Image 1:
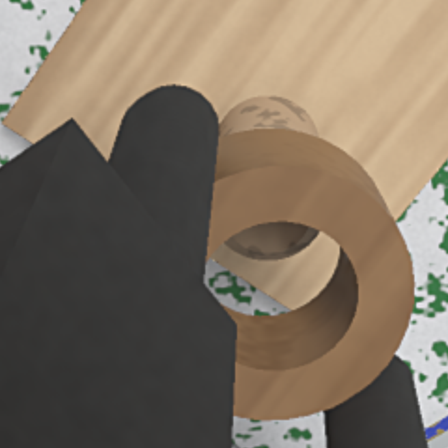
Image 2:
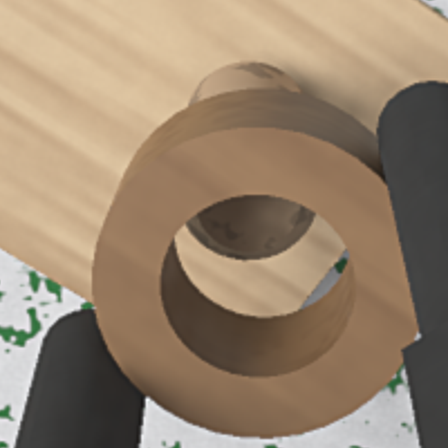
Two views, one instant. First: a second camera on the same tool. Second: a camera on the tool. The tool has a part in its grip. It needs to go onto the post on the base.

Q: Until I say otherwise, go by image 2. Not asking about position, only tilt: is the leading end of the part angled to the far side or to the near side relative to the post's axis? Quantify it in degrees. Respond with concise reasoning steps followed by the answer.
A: If it were straight, the part would be seen about 26° from end-on
It's seen about 21° from end-on
Its tail end leans 26 - 21 = 5° to the near side, so its leading end points to the far side
Answer: 5° to the far side

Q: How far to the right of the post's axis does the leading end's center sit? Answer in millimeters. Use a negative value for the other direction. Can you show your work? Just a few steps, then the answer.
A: Leading end at (263, 234), post at (248, 204)
Gap along the axis ≈ 6.6 mm
Pushed straight on, it lands at (262, 206)
Its miss has a component of 14.7 px right
Scale that way ≈ 9.79 px/mm
Offset = 14.7 / 9.79 = 1.5 mm
Answer: 1.5

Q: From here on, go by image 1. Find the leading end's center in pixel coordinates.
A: (266, 248)

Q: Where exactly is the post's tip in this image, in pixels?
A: (267, 213)

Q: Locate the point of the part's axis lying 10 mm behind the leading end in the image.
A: (274, 283)

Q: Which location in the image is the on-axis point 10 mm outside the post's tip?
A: (267, 249)

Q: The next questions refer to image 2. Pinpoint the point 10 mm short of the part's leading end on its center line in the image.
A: (259, 272)

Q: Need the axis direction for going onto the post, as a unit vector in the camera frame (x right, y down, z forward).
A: [0.00, -0.34, 0.94]

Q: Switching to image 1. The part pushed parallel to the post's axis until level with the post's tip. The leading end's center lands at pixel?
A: (266, 225)

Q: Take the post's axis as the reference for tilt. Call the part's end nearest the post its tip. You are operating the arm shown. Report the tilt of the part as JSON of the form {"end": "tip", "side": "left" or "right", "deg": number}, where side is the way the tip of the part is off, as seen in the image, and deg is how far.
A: {"end": "tip", "side": "left", "deg": 5}

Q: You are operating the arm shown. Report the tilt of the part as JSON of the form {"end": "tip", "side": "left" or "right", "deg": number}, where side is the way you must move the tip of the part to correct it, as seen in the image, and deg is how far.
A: {"end": "tip", "side": "right", "deg": 5}

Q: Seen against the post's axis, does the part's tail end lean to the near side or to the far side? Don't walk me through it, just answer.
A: Near side

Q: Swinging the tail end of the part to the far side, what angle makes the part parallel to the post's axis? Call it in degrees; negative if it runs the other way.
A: 3
